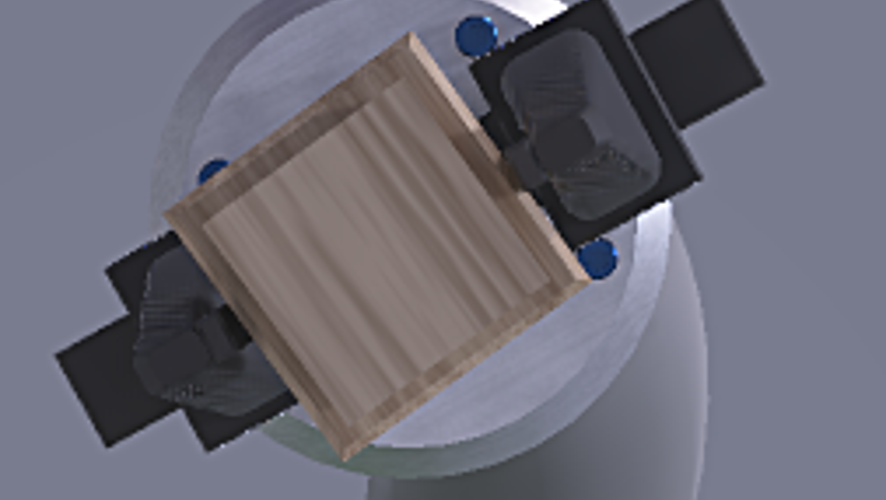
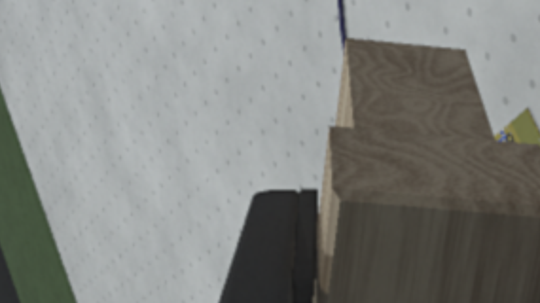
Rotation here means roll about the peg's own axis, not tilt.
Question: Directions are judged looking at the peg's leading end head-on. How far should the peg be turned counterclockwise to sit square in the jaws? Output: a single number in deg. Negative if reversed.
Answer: -7.1

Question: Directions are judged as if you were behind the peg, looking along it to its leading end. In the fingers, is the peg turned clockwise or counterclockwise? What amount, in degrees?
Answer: 7.1° clockwise
